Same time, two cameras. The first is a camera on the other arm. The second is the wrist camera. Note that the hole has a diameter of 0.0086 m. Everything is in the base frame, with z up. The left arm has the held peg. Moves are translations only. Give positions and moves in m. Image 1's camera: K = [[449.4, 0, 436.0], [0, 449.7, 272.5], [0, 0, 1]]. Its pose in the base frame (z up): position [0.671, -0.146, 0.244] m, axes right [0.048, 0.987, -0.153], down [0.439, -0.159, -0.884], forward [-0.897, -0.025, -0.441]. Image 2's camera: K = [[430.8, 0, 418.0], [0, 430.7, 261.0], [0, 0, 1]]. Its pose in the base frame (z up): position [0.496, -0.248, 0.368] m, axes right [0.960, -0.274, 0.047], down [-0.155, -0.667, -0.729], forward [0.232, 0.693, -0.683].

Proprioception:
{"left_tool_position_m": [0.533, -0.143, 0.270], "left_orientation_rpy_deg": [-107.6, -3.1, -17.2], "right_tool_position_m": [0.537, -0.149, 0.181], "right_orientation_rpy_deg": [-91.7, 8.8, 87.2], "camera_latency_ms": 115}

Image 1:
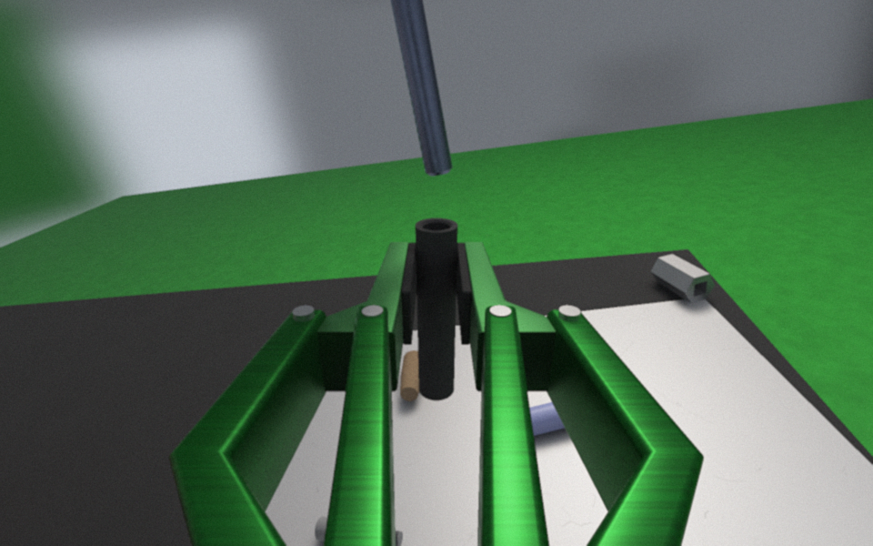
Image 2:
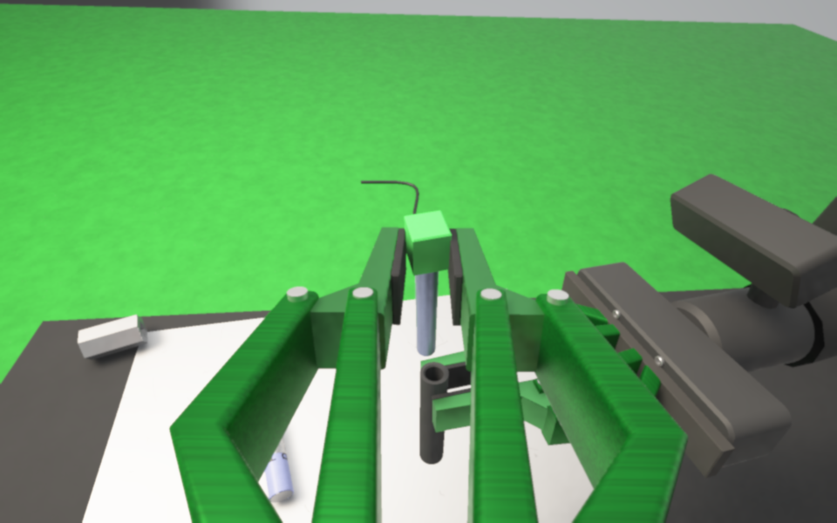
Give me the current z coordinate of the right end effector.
0.181 m

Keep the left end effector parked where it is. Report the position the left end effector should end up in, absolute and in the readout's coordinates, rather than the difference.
[0.533, -0.143, 0.270]

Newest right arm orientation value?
[-91.7, 8.8, 87.2]

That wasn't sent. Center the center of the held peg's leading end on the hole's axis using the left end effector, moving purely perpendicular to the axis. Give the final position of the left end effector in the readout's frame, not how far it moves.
[0.537, -0.144, 0.270]
